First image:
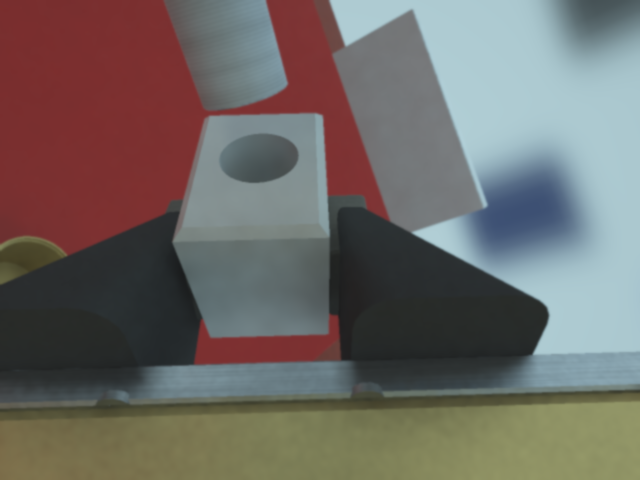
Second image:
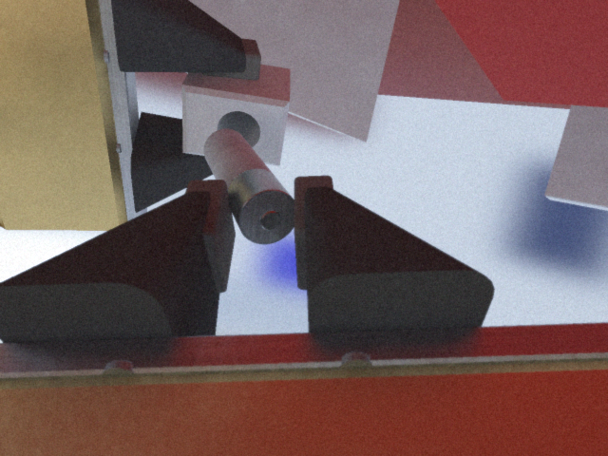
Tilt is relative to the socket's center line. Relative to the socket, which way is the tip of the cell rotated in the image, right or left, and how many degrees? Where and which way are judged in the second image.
Left, 16 degrees
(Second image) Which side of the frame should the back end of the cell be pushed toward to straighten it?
Left
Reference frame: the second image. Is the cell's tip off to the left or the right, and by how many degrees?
The left, 16°
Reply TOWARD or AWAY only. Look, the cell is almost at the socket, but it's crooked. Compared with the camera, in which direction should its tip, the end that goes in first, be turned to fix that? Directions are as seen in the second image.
TOWARD
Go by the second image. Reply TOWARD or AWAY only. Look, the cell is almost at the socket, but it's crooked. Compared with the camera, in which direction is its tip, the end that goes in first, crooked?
AWAY
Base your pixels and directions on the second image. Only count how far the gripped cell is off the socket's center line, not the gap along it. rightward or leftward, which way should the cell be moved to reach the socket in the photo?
rightward
